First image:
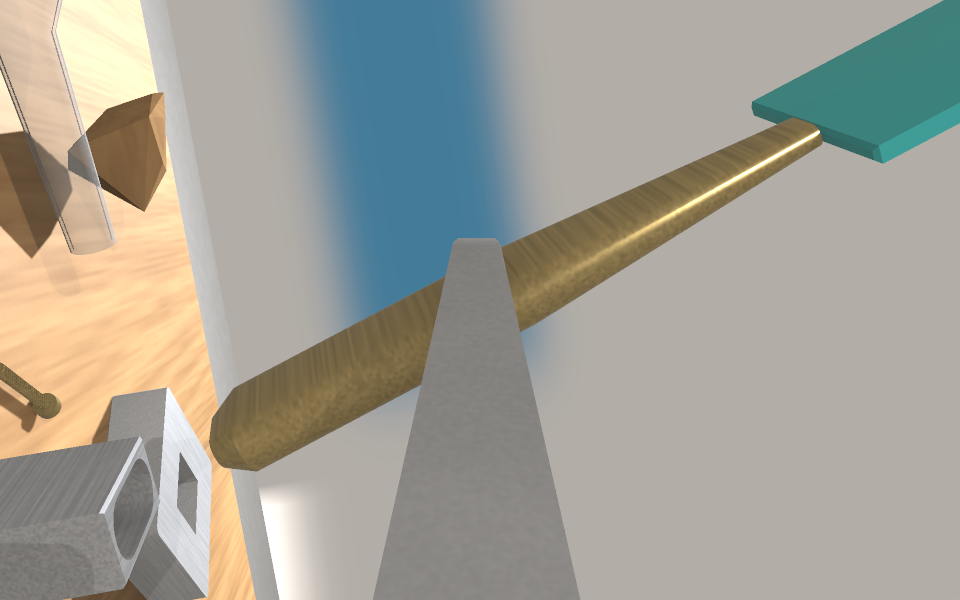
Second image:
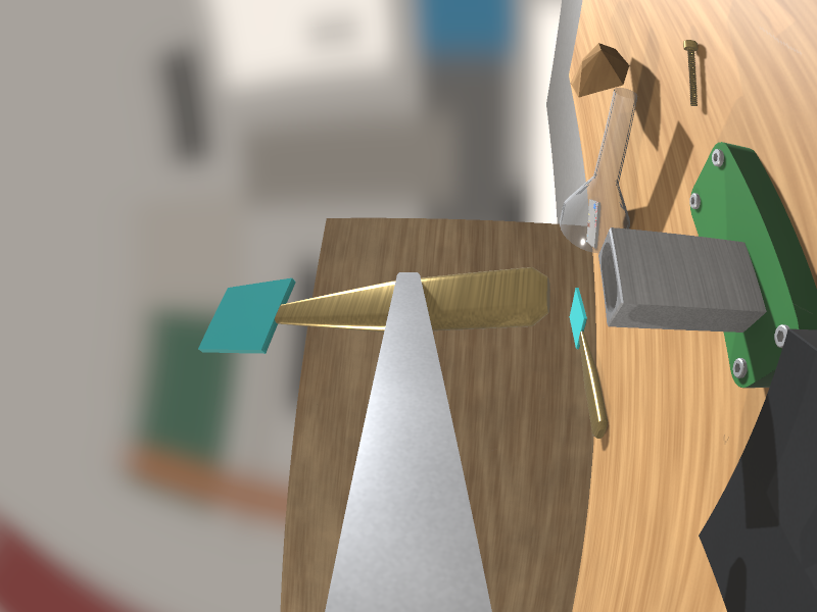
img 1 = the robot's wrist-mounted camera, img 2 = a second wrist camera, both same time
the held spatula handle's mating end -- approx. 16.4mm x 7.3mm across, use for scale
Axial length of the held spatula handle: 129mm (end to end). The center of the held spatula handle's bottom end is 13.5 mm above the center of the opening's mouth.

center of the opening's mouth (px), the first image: (134, 507)
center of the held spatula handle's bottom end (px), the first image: (219, 441)
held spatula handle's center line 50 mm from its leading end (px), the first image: (549, 267)
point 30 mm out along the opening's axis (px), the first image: (352, 469)
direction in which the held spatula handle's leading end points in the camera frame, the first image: [-0.88, 0.47, -0.01]
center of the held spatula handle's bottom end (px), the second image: (548, 294)
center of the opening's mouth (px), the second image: (608, 276)
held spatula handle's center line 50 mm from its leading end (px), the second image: (374, 307)
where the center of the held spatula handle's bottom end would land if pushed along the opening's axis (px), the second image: (600, 297)
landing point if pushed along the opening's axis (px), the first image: (117, 458)
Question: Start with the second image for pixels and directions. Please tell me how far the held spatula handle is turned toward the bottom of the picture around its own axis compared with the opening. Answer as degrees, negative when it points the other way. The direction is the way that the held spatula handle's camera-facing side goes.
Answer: -6
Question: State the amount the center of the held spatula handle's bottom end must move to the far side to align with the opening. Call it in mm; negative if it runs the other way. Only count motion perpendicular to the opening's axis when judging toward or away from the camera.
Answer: -6
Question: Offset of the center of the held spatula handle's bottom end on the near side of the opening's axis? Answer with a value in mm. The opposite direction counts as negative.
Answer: -6
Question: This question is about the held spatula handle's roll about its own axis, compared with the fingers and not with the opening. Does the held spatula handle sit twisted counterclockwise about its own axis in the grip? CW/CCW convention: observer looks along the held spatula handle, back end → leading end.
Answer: no
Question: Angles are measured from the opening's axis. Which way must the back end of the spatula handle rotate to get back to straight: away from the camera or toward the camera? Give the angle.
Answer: Toward the camera, 18°
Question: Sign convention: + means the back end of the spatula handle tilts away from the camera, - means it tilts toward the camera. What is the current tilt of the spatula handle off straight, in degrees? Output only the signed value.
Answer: +18
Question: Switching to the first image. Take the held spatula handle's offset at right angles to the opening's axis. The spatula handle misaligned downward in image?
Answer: No
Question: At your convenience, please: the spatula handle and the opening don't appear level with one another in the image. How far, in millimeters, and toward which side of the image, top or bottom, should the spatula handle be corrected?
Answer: Toward the bottom, 7 mm
